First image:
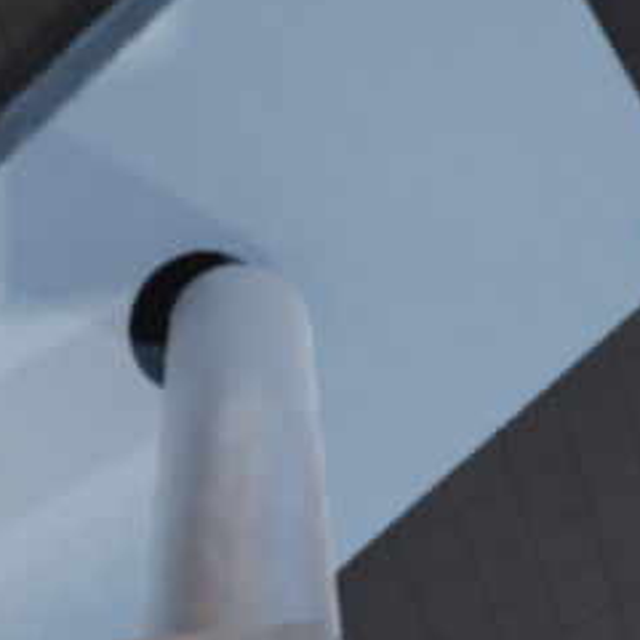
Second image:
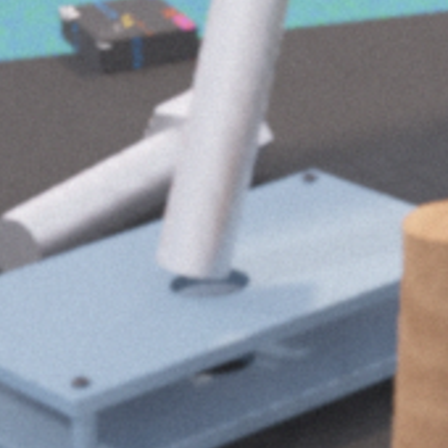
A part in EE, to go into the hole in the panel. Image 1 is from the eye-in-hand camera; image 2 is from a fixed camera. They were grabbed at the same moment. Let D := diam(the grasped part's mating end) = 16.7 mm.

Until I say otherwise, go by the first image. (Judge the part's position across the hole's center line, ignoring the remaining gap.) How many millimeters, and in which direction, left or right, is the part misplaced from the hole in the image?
3.6 mm, right
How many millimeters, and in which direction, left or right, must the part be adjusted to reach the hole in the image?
3.6 mm, left
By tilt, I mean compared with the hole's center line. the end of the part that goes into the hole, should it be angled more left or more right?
left
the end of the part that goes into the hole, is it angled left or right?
right
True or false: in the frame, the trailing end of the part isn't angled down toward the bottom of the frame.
False
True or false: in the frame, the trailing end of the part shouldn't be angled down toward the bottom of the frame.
True
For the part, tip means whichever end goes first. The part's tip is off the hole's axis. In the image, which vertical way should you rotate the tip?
Down
